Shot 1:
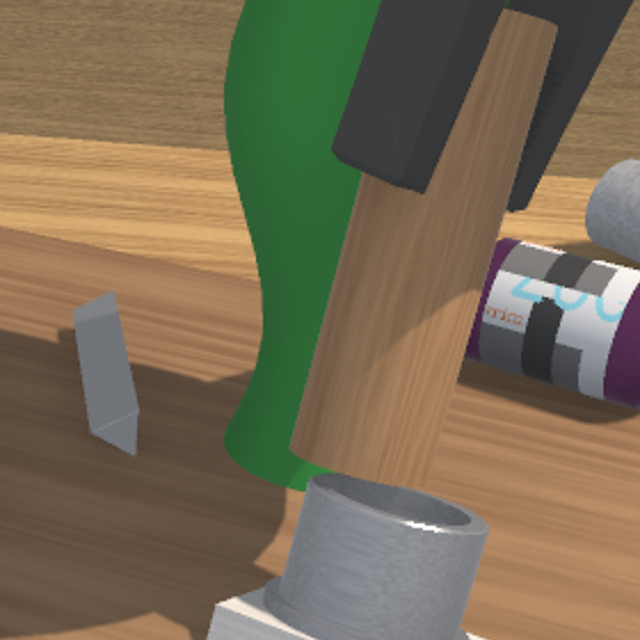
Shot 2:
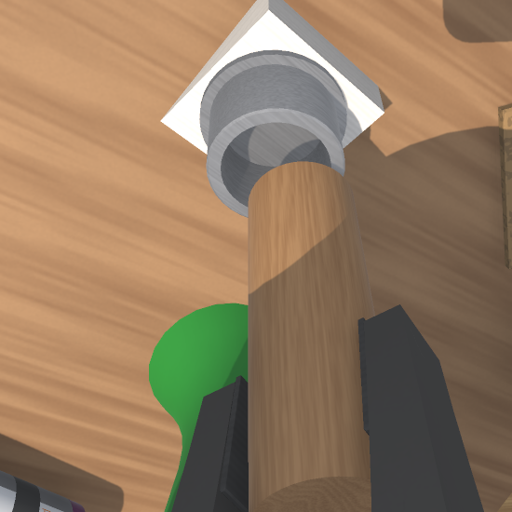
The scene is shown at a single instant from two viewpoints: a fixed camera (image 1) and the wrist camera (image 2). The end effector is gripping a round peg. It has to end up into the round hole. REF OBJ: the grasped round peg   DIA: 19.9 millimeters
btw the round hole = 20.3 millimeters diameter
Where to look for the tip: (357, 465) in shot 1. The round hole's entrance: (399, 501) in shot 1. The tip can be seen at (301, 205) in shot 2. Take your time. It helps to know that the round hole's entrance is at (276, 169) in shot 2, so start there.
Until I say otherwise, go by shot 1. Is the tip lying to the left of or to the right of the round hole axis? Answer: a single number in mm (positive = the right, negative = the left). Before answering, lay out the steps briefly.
Tip at (357, 465), round hole at (399, 501)
Gap along the axis ≈ 2.8 mm
Pushed straight in, it lands at (352, 483)
Its miss has a component of 49.5 px to the left
Scale that way ≈ 7.24 px/mm
Offset = 49.5 / 7.24 = 6.8 mm
=> -6.8
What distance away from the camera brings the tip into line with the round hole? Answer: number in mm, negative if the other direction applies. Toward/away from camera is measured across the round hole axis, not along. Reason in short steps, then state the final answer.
Shot 1: tip at (357, 465), round hole at (399, 501)
Shot 2: tip at (301, 205), round hole at (276, 169)
Let g be the gap along the axis, d the offset away from shot 1's camera, and s the offset to the right in shot 1
s ≈ -6.8 mm
In shot 1 it looks 3.4 mm out along the axis: 0.98 g + 0.19 d = 3.4
In shot 2 it looks 6.8 mm out along the axis: 0.57 g + 0.72 d - 0.38 s = 6.8
Solving: g = 2.8 mm, d = 3.7 mm
=> -3.7
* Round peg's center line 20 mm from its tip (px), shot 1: (395, 328)
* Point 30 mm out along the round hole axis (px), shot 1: (459, 291)
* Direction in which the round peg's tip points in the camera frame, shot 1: [-0.22, 0.95, 0.23]
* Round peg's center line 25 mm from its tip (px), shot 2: (309, 300)
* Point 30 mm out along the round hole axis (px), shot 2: (281, 282)
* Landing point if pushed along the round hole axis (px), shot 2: (300, 196)
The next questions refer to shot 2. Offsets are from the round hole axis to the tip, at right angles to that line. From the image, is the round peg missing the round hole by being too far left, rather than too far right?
No
